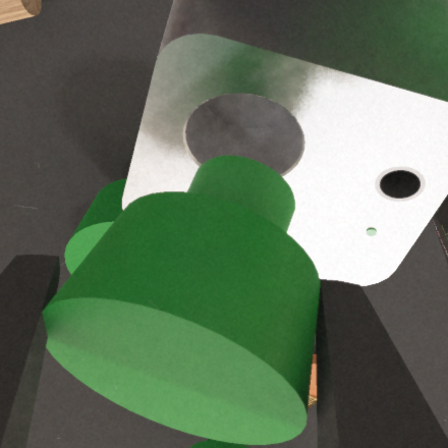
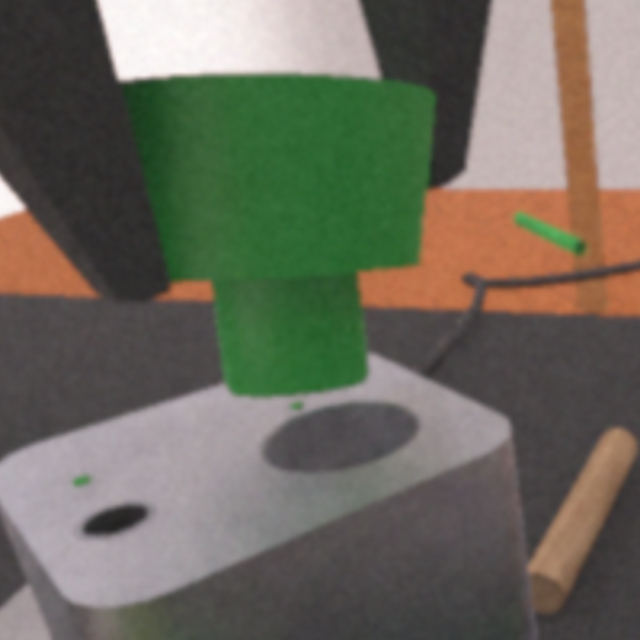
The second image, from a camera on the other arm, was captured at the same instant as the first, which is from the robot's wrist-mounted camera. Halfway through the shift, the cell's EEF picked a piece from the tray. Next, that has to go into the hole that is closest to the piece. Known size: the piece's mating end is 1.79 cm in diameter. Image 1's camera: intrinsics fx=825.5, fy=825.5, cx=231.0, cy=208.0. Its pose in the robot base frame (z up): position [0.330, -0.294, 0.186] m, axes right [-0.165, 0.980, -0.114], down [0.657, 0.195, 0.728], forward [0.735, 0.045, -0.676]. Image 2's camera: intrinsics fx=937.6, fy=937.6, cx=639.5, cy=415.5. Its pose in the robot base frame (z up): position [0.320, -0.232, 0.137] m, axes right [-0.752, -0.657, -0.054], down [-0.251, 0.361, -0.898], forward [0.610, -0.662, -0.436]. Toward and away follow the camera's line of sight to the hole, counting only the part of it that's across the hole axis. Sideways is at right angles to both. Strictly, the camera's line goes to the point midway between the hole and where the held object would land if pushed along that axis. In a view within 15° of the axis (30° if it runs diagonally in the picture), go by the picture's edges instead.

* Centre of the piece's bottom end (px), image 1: [246, 189]
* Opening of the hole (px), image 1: [243, 141]
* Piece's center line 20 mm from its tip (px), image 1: [206, 286]
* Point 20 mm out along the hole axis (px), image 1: [230, 228]
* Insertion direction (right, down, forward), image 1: [0.11, -0.73, 0.68]
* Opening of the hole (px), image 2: [341, 434]
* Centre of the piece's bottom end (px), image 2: [300, 385]
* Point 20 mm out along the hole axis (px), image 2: [310, 291]
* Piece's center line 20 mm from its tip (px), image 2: [281, 231]
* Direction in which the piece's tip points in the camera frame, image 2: [0.05, 0.98, 0.20]
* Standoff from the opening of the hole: 6.7 mm
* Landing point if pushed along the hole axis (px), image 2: [310, 431]
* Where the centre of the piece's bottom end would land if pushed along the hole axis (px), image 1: [250, 161]
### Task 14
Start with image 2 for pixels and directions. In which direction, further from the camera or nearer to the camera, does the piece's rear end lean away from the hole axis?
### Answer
Further
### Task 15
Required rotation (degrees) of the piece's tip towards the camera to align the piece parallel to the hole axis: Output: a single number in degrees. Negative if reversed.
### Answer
-13.1
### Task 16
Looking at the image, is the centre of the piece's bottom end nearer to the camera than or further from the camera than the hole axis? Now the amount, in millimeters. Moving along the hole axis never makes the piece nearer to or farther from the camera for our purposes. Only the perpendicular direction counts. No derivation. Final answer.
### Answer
Further, 3.1 mm
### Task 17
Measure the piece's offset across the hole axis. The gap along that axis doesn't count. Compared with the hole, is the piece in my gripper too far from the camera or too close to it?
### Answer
It's too far from the camera.
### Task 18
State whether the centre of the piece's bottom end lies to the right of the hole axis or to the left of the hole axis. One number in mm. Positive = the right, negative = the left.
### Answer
-3.8
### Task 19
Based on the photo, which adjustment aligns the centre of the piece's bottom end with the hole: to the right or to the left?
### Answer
Right
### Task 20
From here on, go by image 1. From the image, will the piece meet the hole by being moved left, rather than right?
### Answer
Yes
